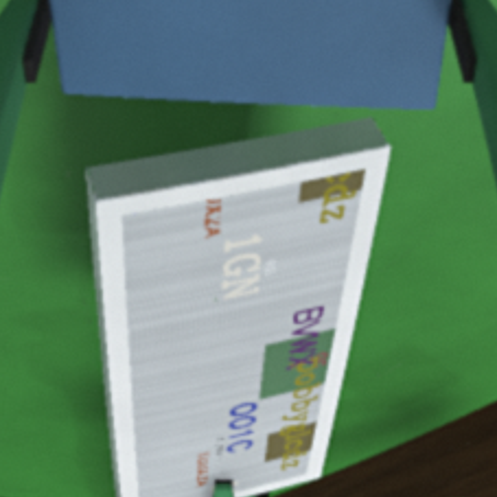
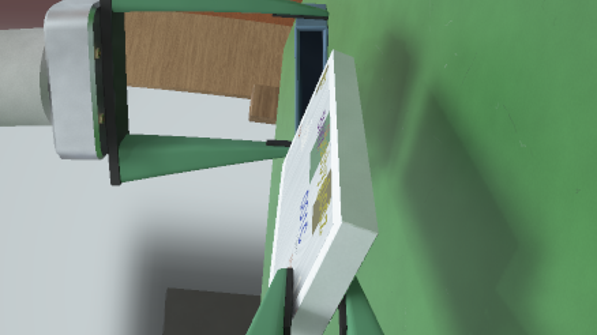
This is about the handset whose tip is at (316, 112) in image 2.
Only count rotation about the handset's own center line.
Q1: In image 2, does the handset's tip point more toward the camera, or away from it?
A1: Away

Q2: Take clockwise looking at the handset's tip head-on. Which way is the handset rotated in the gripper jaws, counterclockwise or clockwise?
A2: Counterclockwise
